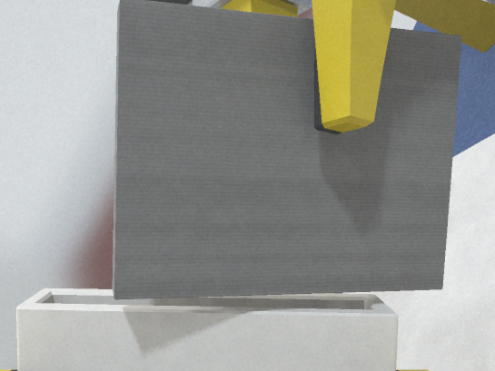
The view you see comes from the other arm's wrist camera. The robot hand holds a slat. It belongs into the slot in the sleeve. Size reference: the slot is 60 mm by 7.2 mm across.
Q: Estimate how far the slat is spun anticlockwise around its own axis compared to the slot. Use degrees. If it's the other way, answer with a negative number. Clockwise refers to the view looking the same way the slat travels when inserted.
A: 15.9

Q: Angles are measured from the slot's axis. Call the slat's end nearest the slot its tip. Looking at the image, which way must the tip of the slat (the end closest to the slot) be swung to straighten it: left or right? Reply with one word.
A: right

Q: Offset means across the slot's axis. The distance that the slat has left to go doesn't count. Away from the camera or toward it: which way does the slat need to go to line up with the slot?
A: away

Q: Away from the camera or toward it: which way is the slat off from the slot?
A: toward

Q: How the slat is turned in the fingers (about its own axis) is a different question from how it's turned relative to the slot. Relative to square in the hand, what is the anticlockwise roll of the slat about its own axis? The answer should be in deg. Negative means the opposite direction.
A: -20.0

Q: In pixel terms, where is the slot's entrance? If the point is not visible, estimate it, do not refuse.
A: (205, 299)

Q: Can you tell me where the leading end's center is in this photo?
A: (284, 289)

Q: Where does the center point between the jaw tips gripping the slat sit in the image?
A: (301, 138)

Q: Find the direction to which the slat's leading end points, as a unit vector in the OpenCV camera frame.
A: [-0.03, 1.00, 0.08]

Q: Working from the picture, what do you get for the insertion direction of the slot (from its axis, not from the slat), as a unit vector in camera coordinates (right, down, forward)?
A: [-0.01, 1.00, 0.09]

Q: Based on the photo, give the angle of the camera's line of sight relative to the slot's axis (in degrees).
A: 74.1 deg

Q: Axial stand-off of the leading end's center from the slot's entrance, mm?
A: 3.1 mm

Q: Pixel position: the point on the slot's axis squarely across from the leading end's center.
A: (205, 283)

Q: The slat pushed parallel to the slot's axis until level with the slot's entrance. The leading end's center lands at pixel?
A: (284, 307)

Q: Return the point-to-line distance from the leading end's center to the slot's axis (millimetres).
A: 14.5 mm
